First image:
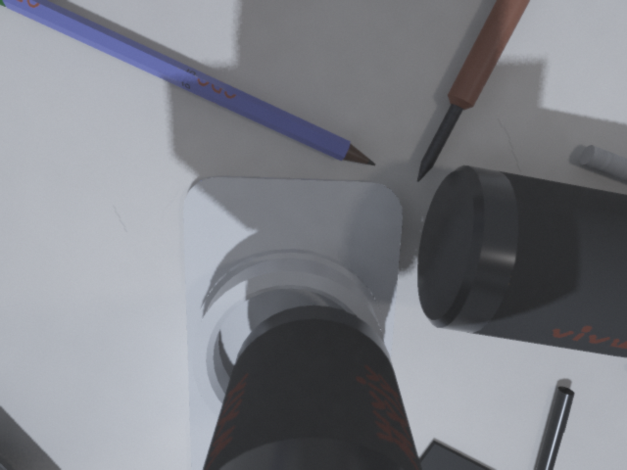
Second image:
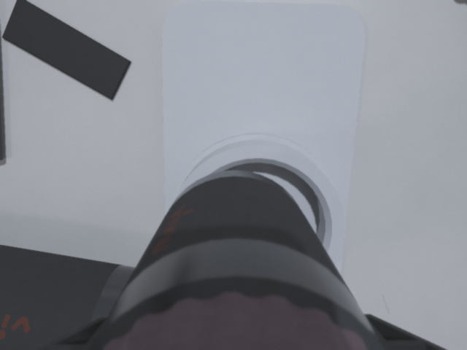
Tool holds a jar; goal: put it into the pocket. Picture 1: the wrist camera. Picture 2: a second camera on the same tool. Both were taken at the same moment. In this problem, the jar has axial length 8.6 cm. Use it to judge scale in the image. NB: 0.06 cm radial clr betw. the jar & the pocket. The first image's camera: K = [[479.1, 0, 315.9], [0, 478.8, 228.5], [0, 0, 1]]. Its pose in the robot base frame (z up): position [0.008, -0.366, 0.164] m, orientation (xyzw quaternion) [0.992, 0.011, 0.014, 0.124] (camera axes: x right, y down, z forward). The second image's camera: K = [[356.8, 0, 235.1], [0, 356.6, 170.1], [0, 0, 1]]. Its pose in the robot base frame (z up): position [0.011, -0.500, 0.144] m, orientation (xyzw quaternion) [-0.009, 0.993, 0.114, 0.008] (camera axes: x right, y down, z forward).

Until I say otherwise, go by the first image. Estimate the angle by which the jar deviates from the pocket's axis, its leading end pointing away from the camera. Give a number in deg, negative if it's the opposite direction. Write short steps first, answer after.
Leading end at (313, 374)
30 mm back along its center line: (312, 440)
If it were straight, that would be at (315, 438)
The difference has a component of 2.4 px away from the camera
At about 3.36 px/mm, that's 2.4 / 3.36 = 0.7 mm
Its back end leans asin(0.7 / 30) = 1° that way, so its leading end points toward the camera
So: -1
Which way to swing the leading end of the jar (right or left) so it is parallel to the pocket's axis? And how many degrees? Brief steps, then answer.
Leading end at (313, 374)
30 mm back along its center line: (312, 440)
If it were straight, that would be at (315, 438)
The difference has a component of 2.9 px left
At about 3.9 px/mm, that's 2.9 / 3.9 = 0.7 mm
Its back end leans asin(0.7 / 30) = 1° that way, so its leading end points right
So: 1° left
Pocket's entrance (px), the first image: (289, 363)
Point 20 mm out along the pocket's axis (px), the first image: (287, 398)
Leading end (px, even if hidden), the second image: (234, 239)
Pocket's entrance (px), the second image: (256, 231)
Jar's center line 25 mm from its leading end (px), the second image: (235, 274)
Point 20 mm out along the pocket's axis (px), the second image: (259, 257)
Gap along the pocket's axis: 6.9 mm
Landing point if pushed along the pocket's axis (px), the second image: (235, 231)
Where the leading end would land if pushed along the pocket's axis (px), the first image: (313, 363)
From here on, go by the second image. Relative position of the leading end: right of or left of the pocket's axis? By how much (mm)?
7.8 mm left
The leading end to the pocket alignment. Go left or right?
Right
